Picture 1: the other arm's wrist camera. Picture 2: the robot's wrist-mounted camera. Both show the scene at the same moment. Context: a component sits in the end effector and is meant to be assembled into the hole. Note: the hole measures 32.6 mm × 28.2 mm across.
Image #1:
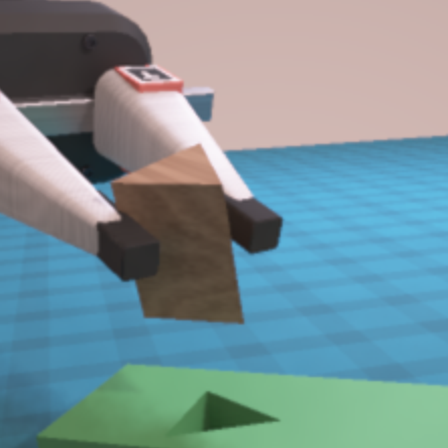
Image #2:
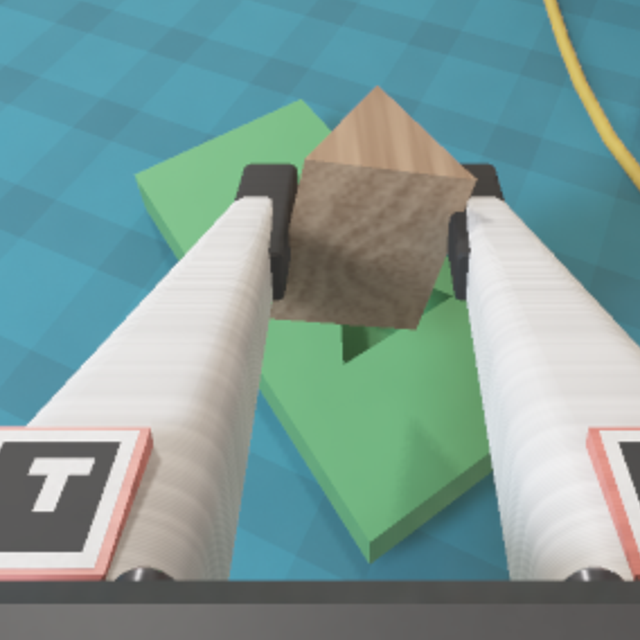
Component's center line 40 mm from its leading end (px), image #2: (386, 139)
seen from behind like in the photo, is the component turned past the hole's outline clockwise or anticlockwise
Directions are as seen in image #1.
clockwise
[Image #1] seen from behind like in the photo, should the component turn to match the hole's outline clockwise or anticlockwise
anticlockwise
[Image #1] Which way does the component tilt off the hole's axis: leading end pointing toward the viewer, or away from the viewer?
Away
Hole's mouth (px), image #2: (377, 301)
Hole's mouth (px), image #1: (217, 415)
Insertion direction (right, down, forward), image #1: [0.04, 0.92, 0.39]
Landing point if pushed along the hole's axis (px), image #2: (344, 356)
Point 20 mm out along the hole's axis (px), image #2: (378, 253)
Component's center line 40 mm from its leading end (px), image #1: (177, 169)
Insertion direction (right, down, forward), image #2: [0.00, 0.69, 0.72]
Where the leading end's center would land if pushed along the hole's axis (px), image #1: (210, 392)
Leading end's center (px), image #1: (203, 303)
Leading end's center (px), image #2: (341, 291)
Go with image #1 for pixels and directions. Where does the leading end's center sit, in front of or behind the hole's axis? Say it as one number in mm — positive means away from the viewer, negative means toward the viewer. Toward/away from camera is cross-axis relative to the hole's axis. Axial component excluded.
17
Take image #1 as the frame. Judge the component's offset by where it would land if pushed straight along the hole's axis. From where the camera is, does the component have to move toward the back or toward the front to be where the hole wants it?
front
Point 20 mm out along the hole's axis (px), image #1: (212, 347)
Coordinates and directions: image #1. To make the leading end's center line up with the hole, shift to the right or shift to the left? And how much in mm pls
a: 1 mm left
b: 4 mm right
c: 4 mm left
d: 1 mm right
d
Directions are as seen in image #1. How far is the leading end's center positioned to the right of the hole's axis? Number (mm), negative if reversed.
-1
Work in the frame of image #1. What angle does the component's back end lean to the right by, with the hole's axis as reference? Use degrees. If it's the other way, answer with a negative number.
-5
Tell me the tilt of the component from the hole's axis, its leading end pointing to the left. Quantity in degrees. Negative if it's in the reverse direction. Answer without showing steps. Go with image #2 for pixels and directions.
13
